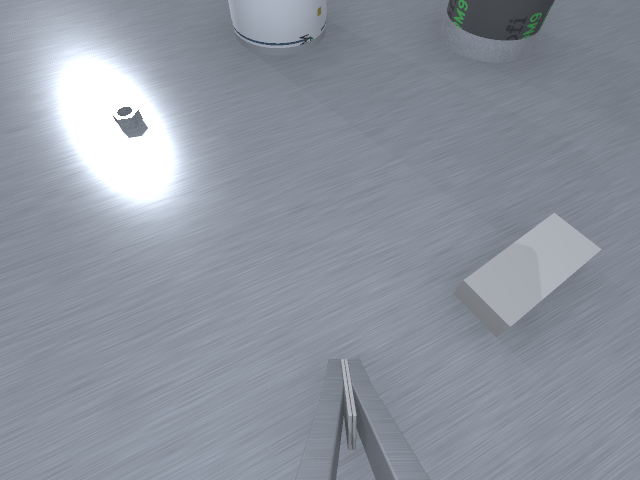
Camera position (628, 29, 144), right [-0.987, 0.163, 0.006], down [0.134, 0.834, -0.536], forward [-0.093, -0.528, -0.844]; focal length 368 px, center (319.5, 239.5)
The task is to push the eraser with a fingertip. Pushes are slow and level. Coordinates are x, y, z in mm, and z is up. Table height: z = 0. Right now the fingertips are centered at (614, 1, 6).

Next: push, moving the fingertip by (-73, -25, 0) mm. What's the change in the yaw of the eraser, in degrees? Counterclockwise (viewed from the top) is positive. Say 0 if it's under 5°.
0

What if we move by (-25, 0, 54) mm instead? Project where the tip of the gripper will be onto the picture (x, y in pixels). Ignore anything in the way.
(460, 304)

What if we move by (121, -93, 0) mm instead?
(47, 212)

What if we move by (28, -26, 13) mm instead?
(256, 304)

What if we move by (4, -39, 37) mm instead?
(315, 228)
